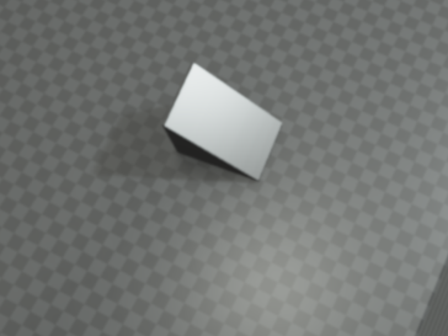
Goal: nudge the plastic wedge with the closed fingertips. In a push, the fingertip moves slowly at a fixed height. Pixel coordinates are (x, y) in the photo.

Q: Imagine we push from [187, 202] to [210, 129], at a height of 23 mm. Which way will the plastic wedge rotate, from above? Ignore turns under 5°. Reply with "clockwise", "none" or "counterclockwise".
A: none
